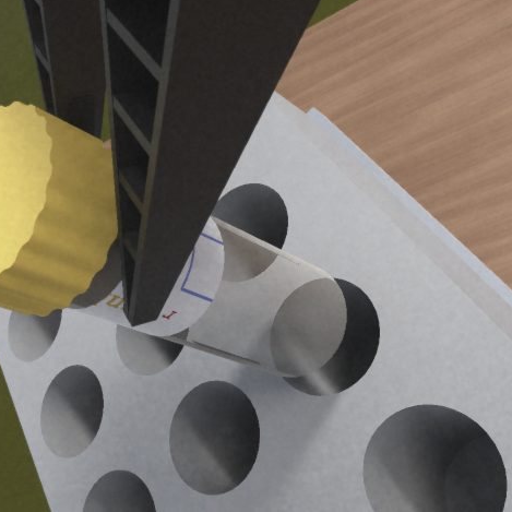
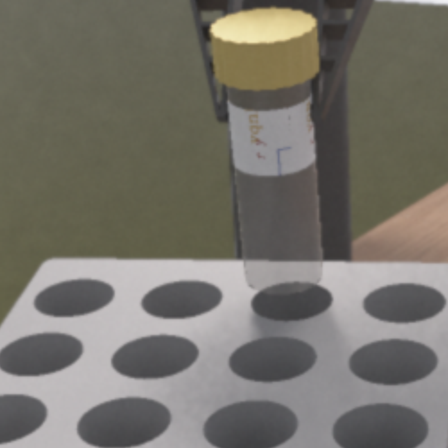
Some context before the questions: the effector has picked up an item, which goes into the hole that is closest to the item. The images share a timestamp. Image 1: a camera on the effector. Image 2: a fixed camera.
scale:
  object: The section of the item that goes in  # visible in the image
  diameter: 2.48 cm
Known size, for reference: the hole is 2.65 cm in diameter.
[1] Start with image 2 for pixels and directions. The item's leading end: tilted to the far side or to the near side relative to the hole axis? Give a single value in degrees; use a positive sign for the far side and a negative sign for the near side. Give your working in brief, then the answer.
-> If it were straight, the item would be seen about 63° from end-on
It's seen about 62° from end-on
Its tail end leans 63 - 62 = 1° to the near side, so its leading end points to the far side
Final answer: 1

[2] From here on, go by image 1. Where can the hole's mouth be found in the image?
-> [322, 335]

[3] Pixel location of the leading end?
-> [296, 320]

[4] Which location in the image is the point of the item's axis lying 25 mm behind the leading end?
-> [224, 292]

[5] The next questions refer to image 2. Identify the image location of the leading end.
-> [284, 278]

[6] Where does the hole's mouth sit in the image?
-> [291, 300]

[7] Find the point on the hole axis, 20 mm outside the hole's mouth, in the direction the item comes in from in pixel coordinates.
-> [287, 245]

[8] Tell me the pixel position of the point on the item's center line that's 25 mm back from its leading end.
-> [278, 207]

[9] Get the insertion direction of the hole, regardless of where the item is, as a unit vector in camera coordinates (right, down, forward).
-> [0.05, 0.89, 0.46]

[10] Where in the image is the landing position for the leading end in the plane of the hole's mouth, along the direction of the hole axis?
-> [286, 301]

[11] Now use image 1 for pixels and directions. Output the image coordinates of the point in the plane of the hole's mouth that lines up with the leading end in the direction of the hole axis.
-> [316, 329]

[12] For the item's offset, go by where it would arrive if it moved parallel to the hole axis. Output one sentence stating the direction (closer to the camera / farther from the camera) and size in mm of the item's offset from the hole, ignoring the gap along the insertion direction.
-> The item is 1.7 mm farther from the camera.

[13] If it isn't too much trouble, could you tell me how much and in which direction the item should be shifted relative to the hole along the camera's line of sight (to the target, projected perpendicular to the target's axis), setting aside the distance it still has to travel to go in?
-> 1.7 mm toward the camera
